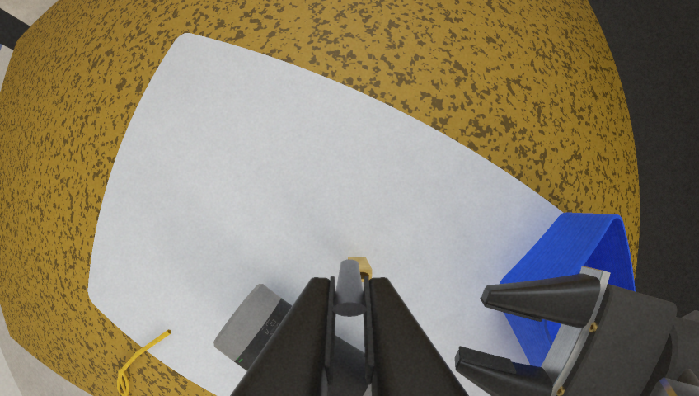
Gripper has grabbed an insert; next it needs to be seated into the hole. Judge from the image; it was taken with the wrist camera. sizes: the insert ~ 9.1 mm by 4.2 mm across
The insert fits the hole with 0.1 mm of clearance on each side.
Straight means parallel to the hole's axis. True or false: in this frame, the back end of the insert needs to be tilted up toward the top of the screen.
False
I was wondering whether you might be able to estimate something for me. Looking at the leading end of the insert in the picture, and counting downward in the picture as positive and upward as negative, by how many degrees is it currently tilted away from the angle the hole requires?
+2°
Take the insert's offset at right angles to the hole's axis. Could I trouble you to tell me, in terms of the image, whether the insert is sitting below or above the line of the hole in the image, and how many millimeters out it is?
Above, 10.8 mm
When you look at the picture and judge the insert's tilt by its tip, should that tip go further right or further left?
The tip should go further left.
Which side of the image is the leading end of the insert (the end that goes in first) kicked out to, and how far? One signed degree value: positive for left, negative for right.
-3°
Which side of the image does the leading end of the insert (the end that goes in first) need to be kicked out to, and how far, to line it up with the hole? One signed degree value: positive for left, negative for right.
3°
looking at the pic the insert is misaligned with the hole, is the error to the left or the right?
to the left
